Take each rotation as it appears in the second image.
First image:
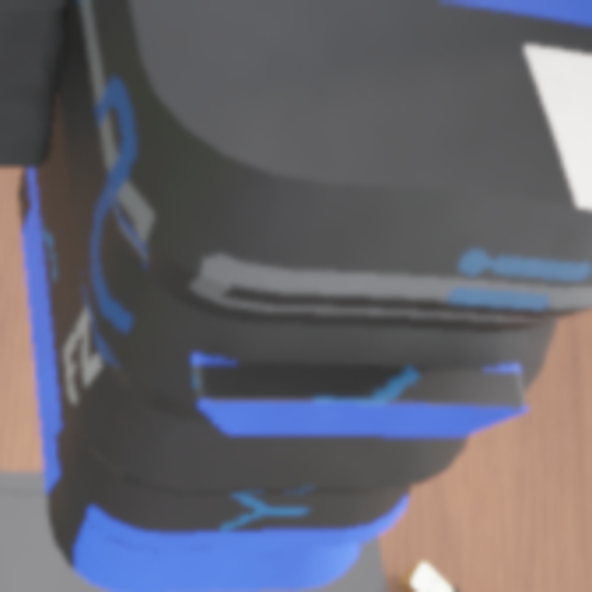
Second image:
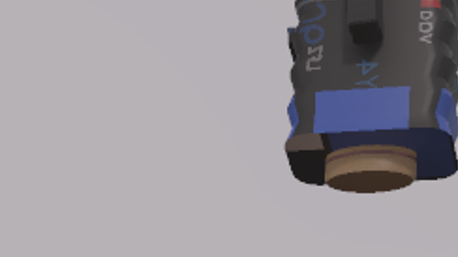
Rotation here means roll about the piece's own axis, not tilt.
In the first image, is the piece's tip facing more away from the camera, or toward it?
away
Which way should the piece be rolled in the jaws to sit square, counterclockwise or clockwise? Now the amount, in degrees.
counterclockwise, 4°
